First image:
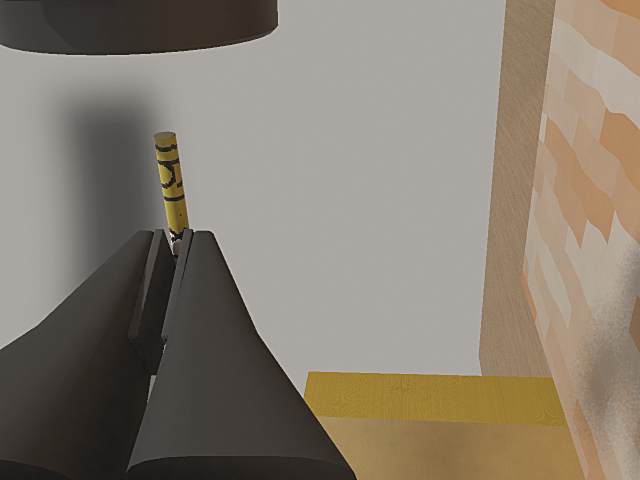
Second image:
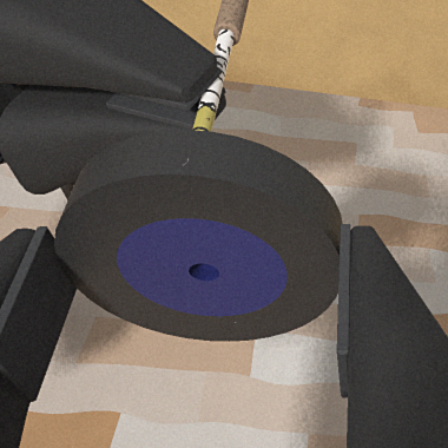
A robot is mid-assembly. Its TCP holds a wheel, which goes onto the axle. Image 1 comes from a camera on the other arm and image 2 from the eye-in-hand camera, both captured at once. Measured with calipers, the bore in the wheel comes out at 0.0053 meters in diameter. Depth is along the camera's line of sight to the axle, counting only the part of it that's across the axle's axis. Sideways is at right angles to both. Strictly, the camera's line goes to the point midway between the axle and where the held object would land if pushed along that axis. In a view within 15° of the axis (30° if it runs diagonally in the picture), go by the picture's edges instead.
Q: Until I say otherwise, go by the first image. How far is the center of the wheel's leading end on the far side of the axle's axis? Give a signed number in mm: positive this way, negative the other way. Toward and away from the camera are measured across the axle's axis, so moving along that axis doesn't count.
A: 8.7
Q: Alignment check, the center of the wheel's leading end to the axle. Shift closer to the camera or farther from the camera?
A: closer
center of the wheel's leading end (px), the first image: (144, 30)
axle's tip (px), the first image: (164, 135)
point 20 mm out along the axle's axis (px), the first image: (146, 20)
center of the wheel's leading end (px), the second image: (213, 226)
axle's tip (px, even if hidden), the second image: (190, 174)
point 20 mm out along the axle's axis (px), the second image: (171, 248)
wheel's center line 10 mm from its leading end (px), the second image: (204, 269)
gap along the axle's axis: 17.2 mm
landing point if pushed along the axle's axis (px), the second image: (226, 162)
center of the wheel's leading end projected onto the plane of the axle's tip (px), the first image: (159, 121)
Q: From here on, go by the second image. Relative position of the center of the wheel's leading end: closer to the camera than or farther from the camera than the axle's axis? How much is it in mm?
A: closer, 5.8 mm
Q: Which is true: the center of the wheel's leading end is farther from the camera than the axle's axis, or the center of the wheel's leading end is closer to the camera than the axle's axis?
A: closer
